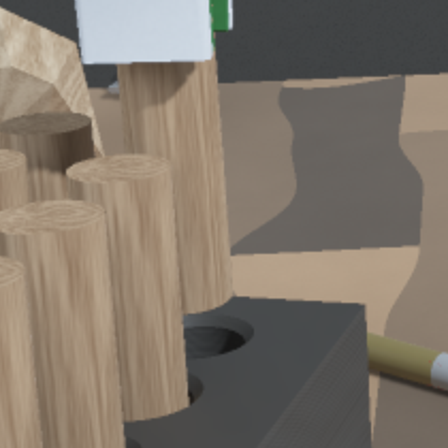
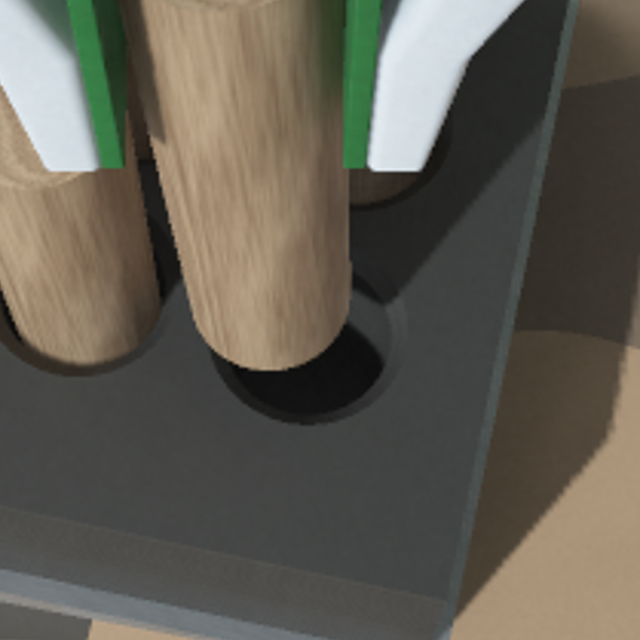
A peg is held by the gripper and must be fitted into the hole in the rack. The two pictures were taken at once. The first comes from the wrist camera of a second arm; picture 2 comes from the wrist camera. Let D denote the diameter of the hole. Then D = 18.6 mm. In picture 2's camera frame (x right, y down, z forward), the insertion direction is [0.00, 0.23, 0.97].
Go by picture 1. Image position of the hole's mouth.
(193, 336)

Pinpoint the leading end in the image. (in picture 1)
(186, 295)

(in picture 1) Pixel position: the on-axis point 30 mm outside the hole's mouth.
(182, 178)

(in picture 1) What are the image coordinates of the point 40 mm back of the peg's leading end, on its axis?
(167, 80)

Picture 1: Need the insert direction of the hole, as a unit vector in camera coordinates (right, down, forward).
[0.03, 0.96, 0.26]

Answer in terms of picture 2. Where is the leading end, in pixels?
(270, 295)

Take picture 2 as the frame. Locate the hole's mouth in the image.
(307, 329)

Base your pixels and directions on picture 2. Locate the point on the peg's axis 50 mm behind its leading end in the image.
(237, 32)

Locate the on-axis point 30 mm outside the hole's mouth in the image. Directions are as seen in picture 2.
(312, 207)

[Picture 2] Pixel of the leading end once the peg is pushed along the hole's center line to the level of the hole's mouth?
(270, 329)

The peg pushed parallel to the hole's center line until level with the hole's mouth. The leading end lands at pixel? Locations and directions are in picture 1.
(189, 344)

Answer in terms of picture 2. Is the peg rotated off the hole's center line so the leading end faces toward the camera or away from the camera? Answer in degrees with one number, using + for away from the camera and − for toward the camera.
0

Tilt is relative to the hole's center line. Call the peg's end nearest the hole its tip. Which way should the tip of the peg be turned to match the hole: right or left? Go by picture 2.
Left
